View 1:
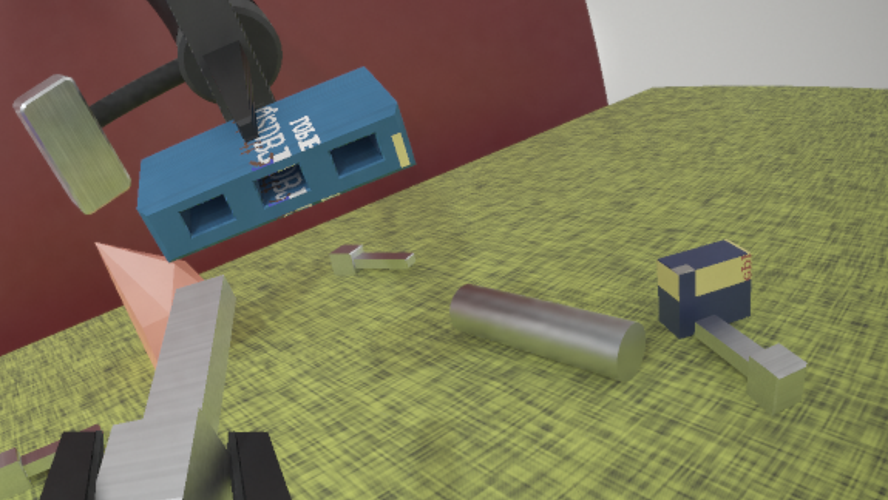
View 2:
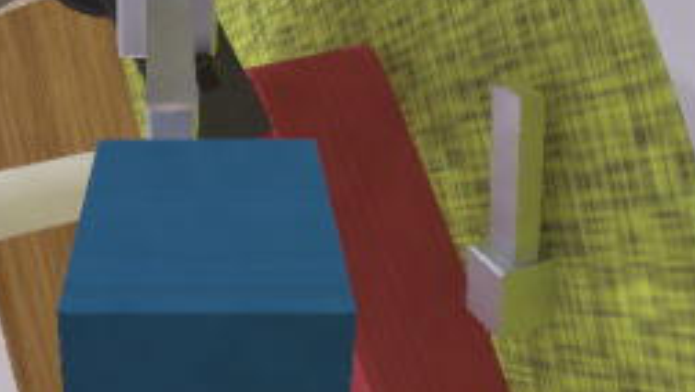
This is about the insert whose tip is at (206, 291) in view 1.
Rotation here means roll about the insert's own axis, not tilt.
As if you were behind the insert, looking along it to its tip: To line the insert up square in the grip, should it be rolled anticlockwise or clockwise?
Clockwise

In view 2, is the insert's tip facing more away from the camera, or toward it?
Toward

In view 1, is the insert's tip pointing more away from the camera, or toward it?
Away
